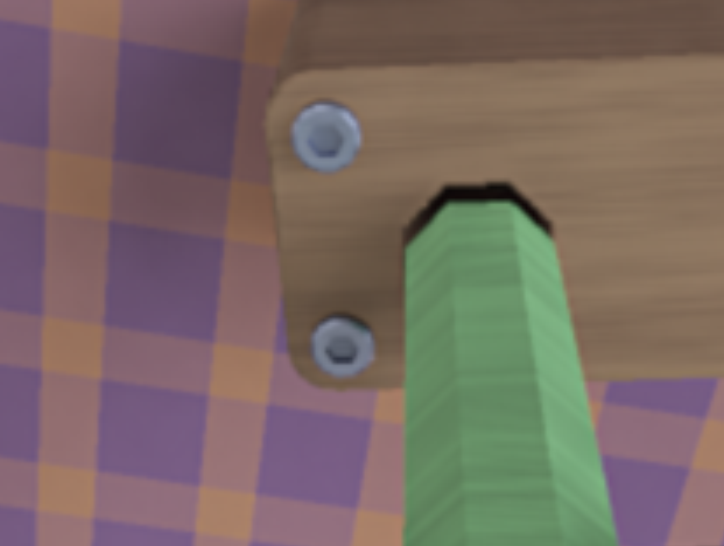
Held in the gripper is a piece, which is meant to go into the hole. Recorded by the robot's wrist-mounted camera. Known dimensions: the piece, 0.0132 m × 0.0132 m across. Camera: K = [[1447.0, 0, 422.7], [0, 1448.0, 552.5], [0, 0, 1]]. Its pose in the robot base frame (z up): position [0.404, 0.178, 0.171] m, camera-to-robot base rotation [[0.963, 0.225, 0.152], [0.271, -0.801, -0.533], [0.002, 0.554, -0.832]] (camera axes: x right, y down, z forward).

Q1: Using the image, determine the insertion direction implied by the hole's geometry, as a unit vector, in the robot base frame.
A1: [0.00, 0.00, -1.00]
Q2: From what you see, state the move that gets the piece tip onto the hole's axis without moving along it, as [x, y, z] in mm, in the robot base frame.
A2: [-0.1, 0.0, 0.0]
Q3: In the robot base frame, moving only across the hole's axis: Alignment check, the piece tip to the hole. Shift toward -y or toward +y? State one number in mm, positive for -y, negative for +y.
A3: 0.0
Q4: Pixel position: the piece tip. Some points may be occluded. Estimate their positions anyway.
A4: [480, 274]
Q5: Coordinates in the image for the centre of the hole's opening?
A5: [478, 255]
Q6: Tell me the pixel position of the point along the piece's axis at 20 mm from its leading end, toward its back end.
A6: [490, 374]
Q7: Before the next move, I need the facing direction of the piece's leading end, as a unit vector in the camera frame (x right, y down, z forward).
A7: [-0.01, -0.55, 0.83]
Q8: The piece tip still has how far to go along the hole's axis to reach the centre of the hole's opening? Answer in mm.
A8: 4.6 mm
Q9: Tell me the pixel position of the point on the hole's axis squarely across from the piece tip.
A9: [479, 274]
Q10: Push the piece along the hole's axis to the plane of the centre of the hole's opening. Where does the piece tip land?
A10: [478, 255]
